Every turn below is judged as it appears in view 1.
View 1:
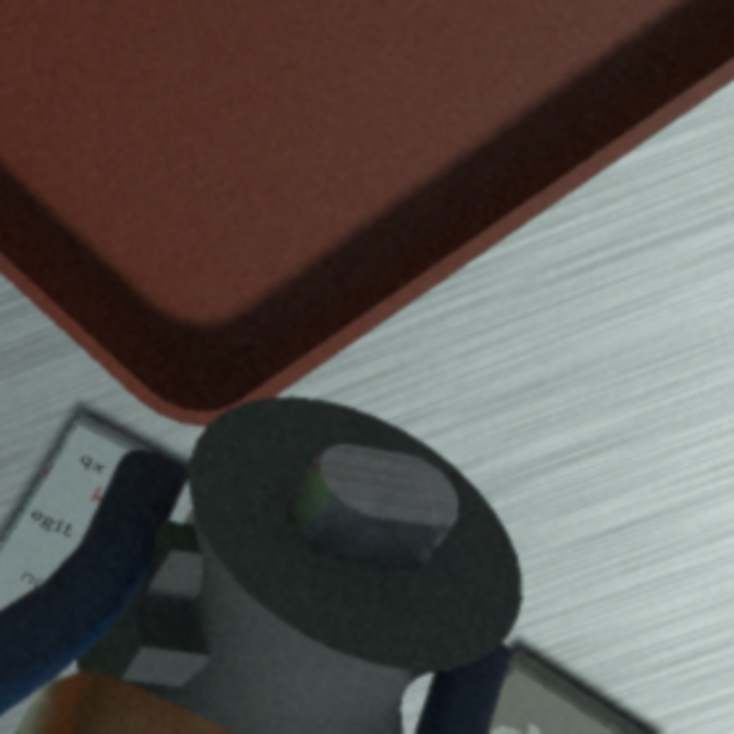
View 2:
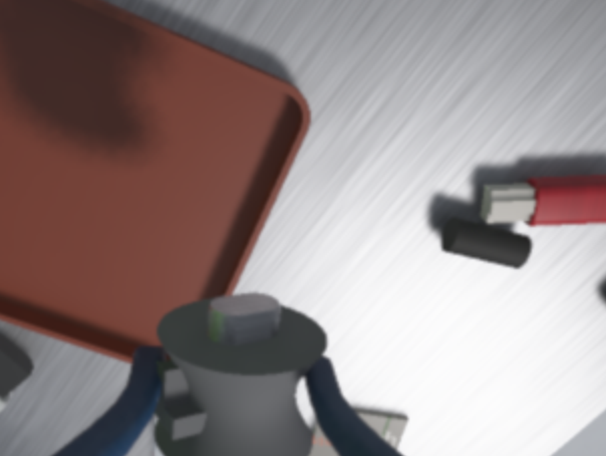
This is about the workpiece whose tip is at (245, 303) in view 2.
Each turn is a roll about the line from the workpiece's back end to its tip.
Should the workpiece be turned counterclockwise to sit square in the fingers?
no
